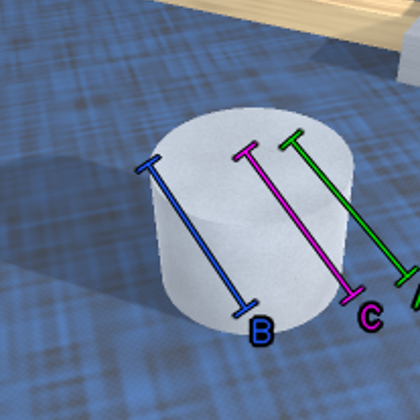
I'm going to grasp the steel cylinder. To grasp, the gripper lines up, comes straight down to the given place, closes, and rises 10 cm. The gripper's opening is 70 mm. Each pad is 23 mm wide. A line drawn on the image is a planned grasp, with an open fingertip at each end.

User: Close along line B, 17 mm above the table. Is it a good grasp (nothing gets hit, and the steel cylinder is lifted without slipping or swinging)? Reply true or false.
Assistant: true
